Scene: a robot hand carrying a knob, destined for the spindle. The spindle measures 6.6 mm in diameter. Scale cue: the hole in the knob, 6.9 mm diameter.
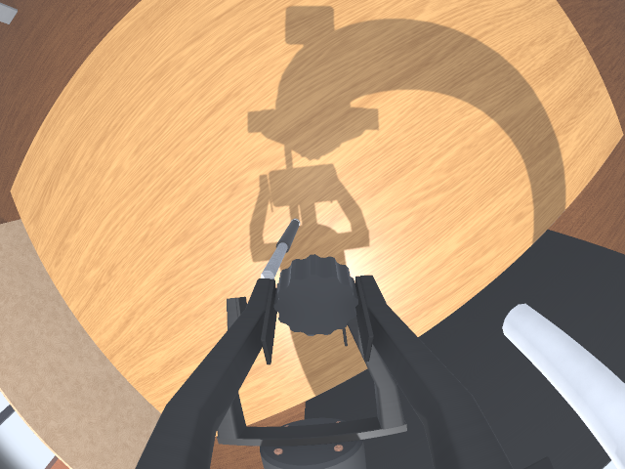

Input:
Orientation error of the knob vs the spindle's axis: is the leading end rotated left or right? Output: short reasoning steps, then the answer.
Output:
Leading end at (315, 287)
10 mm back along its center line: (316, 302)
If it were straight, that would be at (315, 296)
The difference has a component of 2.7 px right
At about 2.46 px/mm, that's 2.7 / 2.46 = 1.1 mm
Its rear end leans asin(1.1 / 10) = 6° that way, so its leading end points left
Answer: left
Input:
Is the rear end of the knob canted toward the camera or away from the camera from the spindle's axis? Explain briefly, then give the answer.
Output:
If it were straight, the knob would be seen about 23° from end-on
It's seen about 39° from end-on
Its rear end leans 39 - 23 = 16° away from the camera, so its leading end points toward the camera
Answer: away
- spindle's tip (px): (267, 276)
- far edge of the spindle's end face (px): (266, 282)
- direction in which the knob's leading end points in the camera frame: [-0.01, -0.47, 0.88]
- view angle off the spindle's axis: 23°
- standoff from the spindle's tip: 11.0 mm
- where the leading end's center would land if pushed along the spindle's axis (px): (316, 278)
